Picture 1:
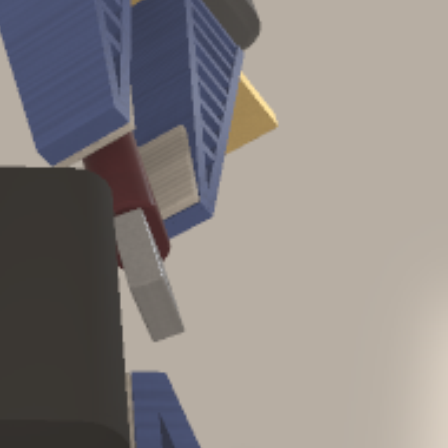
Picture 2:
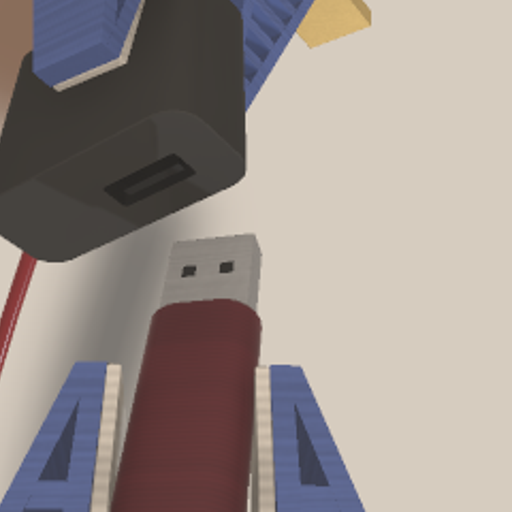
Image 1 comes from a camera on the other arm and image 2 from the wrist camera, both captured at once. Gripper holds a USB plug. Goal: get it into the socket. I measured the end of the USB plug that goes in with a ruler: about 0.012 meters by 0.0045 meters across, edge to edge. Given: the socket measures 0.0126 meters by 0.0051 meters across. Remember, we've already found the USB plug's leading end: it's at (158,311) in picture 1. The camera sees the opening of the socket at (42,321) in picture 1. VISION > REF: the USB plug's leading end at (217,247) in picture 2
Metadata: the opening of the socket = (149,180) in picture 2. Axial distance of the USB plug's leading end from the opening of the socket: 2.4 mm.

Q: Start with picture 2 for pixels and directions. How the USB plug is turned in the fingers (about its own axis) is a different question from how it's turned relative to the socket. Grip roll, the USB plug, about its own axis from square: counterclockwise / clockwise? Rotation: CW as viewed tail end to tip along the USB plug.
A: counterclockwise
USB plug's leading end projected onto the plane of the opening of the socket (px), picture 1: (160,327)
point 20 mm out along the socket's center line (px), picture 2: (136,319)
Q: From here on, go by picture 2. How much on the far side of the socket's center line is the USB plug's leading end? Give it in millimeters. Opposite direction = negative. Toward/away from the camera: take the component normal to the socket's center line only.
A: 11
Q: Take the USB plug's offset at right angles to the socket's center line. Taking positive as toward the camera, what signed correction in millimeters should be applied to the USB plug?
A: +11 mm
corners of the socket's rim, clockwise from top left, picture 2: (101,188), (174,152), (197,173), (125,207)
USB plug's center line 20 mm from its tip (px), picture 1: (124,198)
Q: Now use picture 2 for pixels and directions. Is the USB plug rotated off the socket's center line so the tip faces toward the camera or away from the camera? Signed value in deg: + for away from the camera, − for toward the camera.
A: 6
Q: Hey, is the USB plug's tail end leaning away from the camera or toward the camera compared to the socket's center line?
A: toward
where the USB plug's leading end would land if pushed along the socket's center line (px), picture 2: (217,232)
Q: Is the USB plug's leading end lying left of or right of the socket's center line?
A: right
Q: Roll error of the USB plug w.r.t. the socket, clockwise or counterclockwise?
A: clockwise
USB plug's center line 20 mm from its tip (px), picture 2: (197,377)
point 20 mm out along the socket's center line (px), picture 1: (45,206)
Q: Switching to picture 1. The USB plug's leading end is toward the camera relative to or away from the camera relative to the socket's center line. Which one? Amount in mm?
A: 2 mm away
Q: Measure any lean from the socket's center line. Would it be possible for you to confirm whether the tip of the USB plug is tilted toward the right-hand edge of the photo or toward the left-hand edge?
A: It is tilted toward the right-hand edge.
